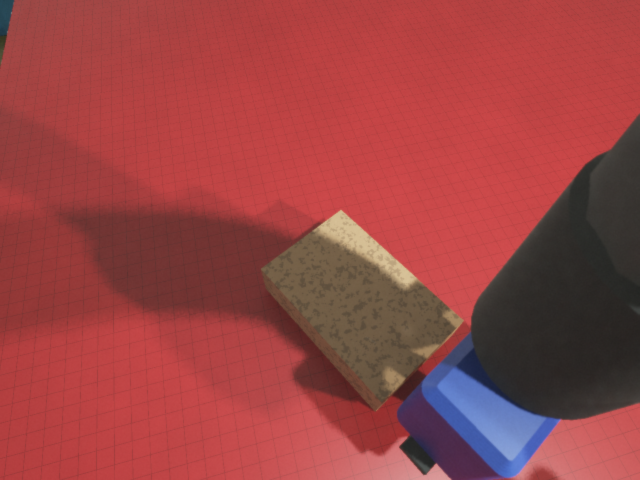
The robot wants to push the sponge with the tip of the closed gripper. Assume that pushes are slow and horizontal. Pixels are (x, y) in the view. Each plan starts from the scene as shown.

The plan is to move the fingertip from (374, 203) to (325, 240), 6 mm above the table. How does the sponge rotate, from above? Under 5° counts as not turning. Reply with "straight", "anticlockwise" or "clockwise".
anticlockwise

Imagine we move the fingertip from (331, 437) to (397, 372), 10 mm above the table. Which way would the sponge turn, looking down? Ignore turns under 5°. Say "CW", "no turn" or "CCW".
CCW

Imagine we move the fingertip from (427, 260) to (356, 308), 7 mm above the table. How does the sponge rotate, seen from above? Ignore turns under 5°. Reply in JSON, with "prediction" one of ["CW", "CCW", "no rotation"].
{"prediction": "no rotation"}

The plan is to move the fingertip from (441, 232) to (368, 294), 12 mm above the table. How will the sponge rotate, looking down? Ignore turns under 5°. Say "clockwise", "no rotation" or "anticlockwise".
no rotation

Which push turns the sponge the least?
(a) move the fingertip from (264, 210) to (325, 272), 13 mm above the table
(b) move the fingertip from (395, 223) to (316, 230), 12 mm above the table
(a)

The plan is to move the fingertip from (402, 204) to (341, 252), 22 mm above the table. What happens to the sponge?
It slides, and turns counterclockwise by about 20° (seen from above).

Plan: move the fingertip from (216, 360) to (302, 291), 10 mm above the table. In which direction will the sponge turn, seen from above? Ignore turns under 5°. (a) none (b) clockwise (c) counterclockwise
b

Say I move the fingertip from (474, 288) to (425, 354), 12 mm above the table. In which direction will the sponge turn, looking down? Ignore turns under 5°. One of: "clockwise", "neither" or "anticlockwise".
clockwise

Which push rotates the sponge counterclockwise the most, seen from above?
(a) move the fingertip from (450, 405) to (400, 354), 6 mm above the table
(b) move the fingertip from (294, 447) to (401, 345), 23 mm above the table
(b)
